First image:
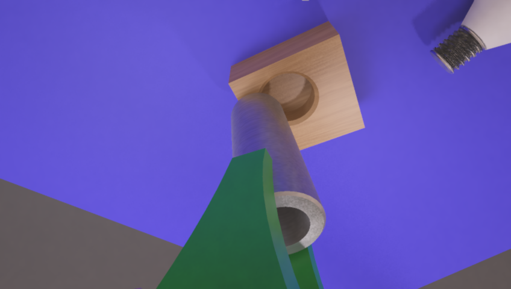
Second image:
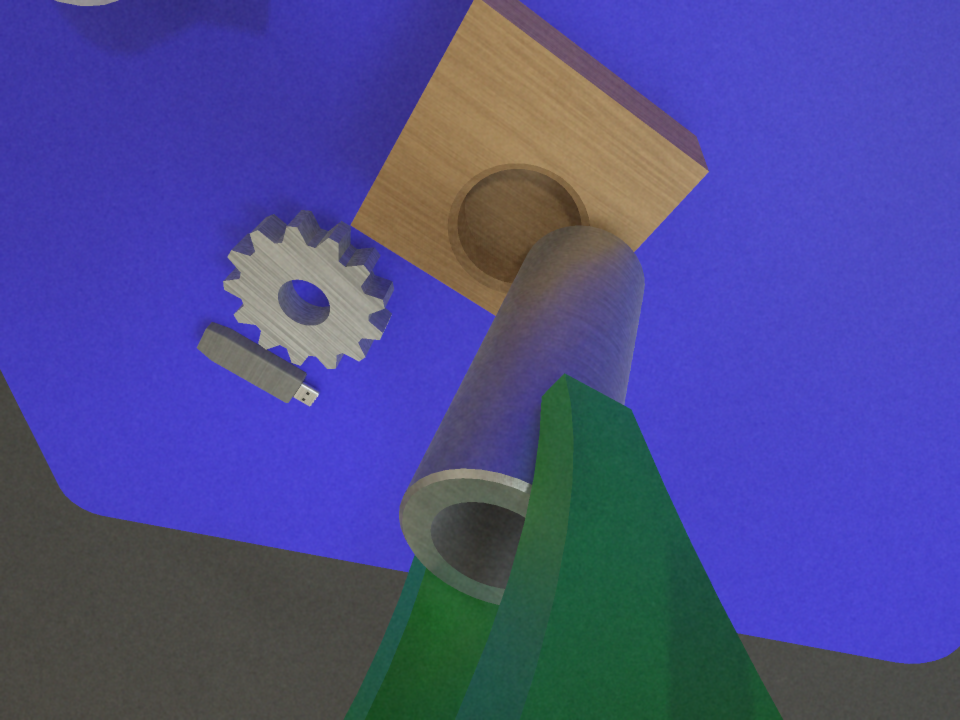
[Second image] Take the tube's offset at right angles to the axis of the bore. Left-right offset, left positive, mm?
-16.4 mm
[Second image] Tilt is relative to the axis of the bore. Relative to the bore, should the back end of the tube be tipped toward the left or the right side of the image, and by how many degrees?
Toward the right side, 7.8 degrees
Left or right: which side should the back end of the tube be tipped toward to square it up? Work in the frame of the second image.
Right
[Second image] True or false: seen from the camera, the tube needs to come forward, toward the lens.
True
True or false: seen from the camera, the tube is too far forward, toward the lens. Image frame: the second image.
False
